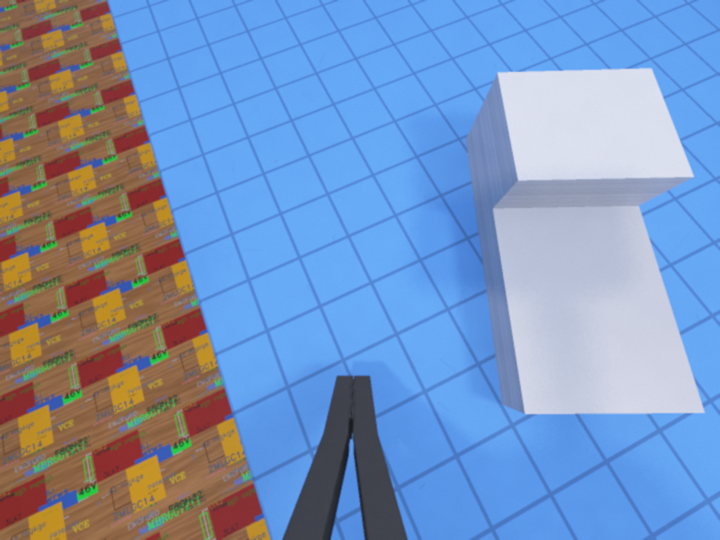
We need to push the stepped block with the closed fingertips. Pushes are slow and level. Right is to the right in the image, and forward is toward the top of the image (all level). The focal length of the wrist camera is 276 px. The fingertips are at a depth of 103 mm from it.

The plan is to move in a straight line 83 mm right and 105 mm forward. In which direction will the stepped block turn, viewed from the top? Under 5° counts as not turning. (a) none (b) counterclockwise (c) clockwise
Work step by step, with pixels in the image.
The push goes from (353, 386) to (531, 145).
In the image, it goes mostly up.
The center of mass is at (562, 213). Projected to the push's height, it's at (556, 218).
The push's line passes left of the center of mass.
Pushing up, left of the center of mass, turns it clockwise.
Answer: c

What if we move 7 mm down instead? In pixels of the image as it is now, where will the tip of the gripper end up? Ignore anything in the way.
(354, 383)
